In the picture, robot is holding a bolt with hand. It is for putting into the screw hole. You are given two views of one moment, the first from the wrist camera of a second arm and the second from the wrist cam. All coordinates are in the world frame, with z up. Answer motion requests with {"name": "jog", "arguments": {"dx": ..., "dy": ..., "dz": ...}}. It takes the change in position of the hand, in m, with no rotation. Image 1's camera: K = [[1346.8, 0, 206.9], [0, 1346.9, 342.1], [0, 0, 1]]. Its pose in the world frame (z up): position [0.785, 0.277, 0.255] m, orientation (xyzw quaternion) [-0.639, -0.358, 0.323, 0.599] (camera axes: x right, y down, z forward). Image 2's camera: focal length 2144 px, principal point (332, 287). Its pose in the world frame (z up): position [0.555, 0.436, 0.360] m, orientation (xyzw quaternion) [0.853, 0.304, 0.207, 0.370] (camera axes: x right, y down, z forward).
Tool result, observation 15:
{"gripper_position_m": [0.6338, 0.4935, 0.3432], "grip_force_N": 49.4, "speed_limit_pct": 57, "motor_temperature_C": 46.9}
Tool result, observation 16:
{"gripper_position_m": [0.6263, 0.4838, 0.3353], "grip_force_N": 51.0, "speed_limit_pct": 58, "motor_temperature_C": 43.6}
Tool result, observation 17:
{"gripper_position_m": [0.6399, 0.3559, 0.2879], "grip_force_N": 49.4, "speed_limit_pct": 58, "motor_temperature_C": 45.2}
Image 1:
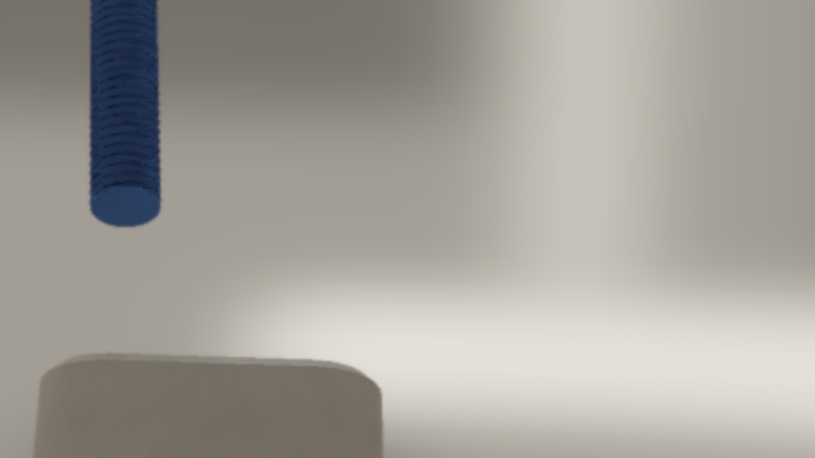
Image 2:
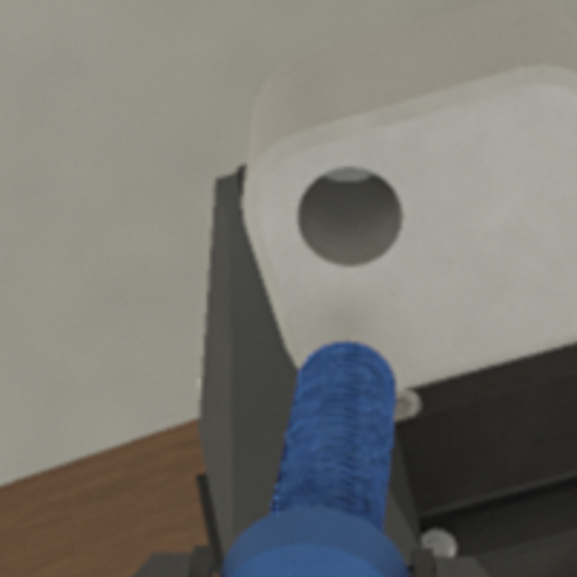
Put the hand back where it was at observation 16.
{"name": "jog", "arguments": {"dx": -0.0136, "dy": 0.1279, "dz": 0.0474}}

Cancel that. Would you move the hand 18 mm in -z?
{"name": "jog", "arguments": {"dx": 0.0000, "dy": 0.0000, "dz": -0.0180}}

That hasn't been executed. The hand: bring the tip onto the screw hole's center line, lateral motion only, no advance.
{"name": "jog", "arguments": {"dx": -0.0032, "dy": 0.0045, "dz": -0.0029}}

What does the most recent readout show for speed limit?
58%
